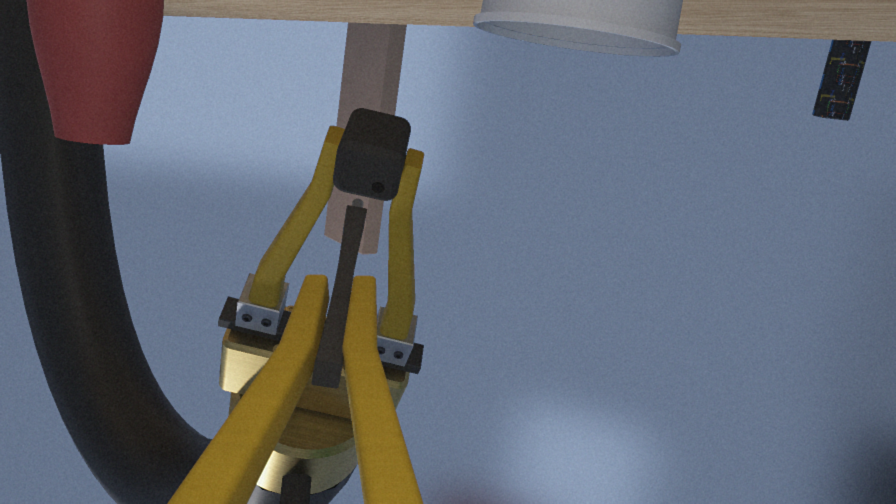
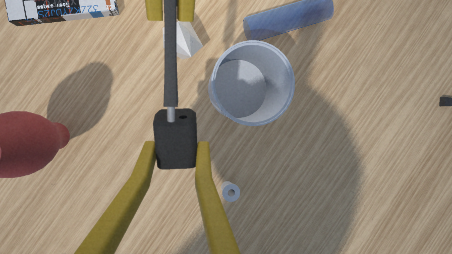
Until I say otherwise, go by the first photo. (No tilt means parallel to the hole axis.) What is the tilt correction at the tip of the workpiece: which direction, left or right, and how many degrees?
Right, 3°
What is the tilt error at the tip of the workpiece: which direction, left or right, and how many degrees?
Left, 3°
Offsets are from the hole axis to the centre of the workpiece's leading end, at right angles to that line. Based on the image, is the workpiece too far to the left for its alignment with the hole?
Yes
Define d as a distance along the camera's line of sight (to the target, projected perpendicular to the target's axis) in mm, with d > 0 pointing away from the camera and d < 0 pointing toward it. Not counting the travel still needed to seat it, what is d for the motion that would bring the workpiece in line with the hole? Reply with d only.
-6.6
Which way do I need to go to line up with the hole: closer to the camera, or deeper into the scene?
Closer to the camera.
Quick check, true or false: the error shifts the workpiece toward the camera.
False
